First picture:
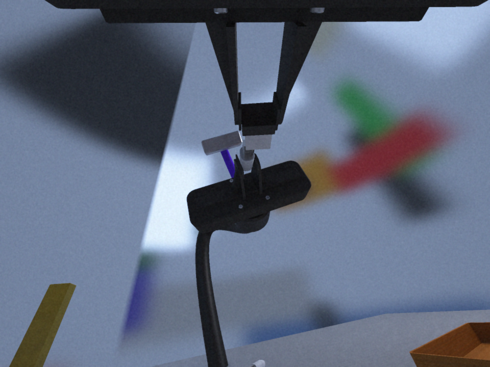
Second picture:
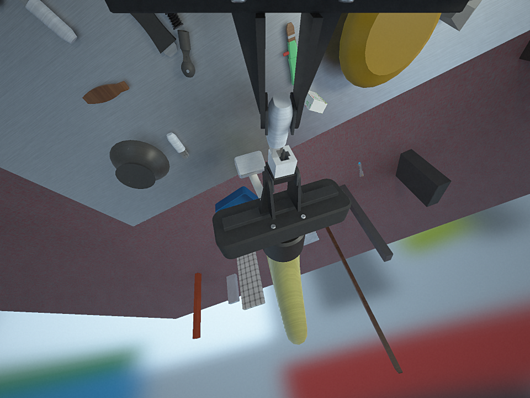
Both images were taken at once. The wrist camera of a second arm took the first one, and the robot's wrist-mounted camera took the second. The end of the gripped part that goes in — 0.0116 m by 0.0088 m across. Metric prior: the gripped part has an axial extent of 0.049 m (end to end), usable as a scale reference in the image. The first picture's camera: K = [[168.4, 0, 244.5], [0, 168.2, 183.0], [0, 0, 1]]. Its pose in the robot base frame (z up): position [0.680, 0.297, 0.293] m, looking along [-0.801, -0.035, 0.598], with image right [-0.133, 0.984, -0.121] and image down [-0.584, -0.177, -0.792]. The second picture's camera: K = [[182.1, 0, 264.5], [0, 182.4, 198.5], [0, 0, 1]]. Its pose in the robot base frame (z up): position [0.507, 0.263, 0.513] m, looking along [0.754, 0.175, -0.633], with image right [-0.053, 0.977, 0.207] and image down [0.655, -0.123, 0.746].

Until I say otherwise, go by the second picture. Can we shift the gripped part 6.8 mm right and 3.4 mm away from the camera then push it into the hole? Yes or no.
No. Tilt the gripped part's tail end 2° left and 15° away from the camera, pivoting on its tip. Turn it 6° counterclockwise, as seen from its tail end. Then make that move, and guide it straight in.
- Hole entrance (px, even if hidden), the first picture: [257, 139]
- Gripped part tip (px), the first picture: [247, 145]
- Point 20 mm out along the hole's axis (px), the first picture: [257, 155]
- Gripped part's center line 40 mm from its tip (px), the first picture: [246, 163]
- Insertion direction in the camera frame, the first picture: [-0.05, -0.46, -0.88]
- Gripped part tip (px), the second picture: [274, 151]
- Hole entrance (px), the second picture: [282, 154]
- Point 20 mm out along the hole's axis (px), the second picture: [285, 134]
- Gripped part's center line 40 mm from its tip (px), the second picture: [280, 112]
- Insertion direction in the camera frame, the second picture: [-0.03, 0.52, 0.85]
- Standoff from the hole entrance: 6.3 mm
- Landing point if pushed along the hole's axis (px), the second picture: [273, 157]
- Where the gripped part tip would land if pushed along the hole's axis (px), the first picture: [247, 140]
